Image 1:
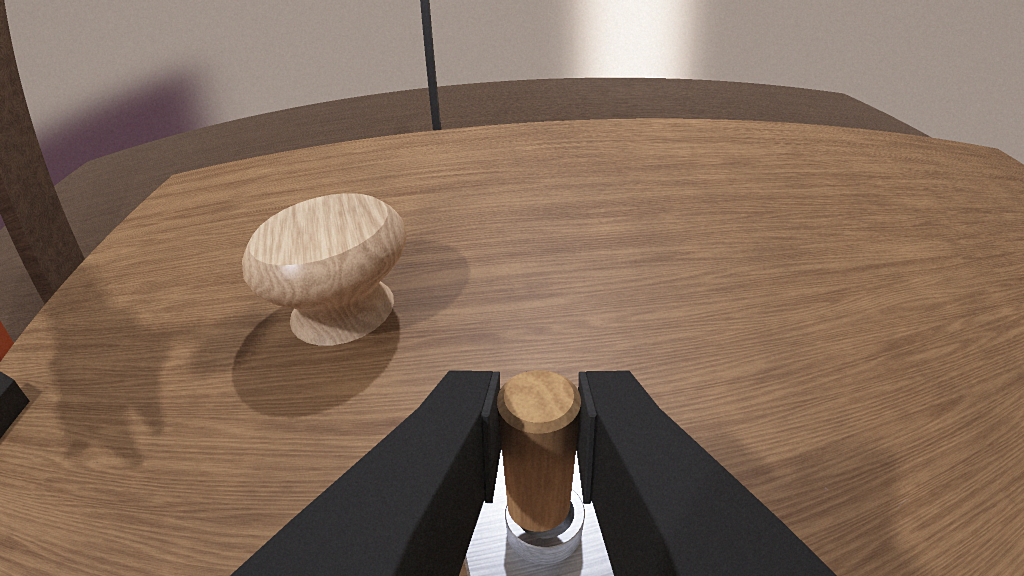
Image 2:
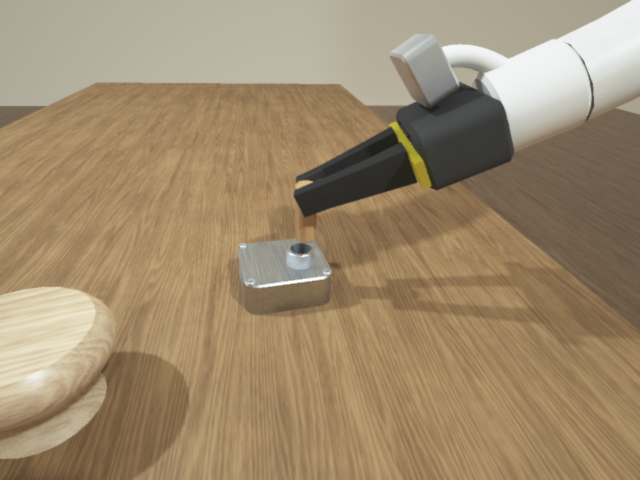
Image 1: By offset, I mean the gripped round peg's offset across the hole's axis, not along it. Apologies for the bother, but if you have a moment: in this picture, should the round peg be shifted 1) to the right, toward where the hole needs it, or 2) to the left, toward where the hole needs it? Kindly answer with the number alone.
1
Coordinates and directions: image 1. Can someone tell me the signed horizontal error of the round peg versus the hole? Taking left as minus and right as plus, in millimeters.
-1.9 mm
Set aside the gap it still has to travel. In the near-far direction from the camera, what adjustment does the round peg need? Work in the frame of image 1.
Move it farther from the camera.
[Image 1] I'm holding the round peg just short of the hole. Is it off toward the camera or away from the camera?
It's off toward the camera.
